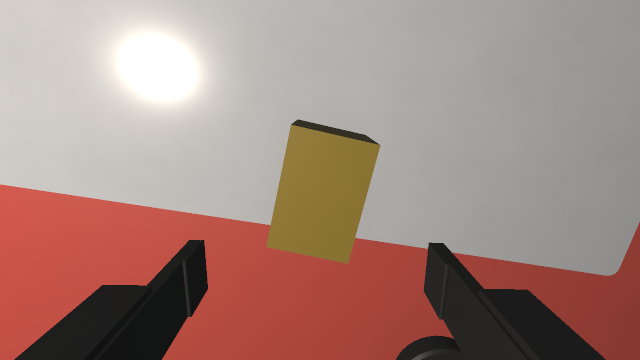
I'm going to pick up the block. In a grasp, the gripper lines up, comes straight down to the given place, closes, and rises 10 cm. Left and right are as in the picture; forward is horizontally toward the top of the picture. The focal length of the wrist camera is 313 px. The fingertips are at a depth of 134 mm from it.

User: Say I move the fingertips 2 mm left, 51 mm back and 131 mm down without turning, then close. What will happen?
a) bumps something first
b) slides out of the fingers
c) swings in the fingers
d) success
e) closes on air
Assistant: b

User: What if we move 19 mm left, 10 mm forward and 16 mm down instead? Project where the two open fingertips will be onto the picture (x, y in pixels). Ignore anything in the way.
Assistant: (175, 227) and (375, 229)

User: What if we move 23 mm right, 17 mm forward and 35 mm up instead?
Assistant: (236, 270) and (541, 273)
